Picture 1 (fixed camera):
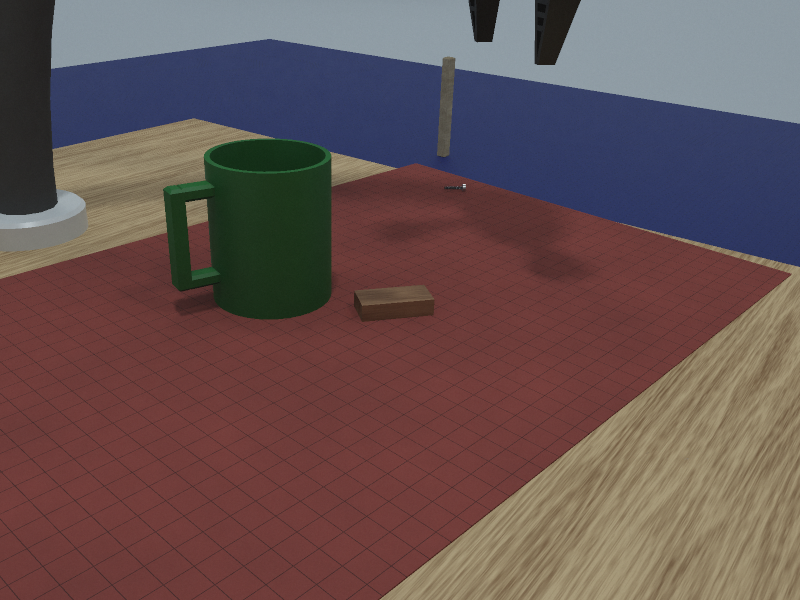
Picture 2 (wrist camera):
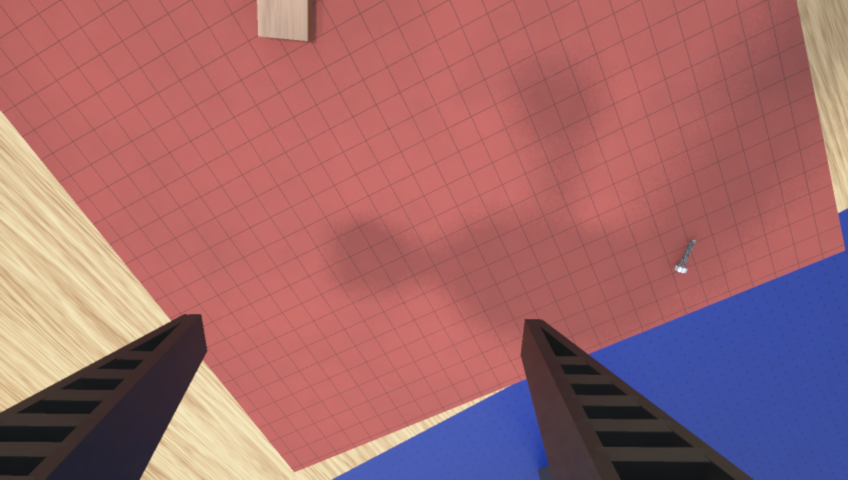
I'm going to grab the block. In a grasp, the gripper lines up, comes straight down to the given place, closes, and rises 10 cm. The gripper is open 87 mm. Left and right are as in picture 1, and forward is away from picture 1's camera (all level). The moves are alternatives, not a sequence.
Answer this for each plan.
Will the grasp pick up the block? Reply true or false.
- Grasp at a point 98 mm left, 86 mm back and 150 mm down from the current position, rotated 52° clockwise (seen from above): false
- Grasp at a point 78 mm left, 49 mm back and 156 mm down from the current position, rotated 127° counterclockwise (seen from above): false
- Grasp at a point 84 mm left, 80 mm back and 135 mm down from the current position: false
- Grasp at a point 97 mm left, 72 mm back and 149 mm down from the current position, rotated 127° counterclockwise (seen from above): false
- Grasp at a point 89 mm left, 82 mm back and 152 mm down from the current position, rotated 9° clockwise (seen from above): true
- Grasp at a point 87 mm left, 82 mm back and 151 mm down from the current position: true
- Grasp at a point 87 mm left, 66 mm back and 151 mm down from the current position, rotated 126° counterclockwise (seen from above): false
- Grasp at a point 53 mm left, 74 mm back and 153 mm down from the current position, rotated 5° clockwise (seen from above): true
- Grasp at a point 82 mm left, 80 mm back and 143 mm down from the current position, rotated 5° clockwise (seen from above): false
